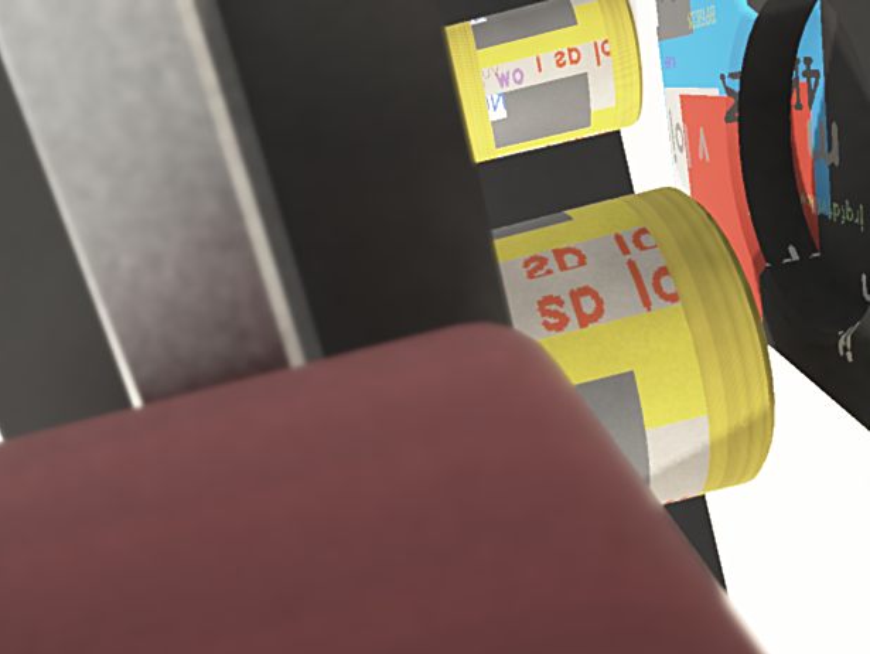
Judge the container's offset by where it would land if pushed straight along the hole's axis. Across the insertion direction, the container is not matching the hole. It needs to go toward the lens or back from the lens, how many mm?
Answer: Toward the lens, 7 mm.
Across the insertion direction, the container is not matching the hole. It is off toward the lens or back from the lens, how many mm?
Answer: Back from the lens, 7 mm.
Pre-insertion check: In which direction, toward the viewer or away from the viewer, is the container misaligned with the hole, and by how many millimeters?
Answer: Away from the viewer, 7 mm
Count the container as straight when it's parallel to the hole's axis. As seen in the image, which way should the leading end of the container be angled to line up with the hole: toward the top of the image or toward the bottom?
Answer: bottom
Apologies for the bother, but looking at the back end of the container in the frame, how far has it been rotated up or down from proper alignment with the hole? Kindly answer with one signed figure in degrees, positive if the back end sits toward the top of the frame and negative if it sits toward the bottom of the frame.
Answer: -3°
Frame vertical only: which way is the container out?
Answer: Toward the bottom
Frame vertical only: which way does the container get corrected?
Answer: Toward the top
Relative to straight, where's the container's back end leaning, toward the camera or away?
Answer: It's leaning toward the camera.
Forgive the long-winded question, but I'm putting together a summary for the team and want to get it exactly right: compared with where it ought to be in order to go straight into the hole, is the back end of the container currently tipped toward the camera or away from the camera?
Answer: Toward
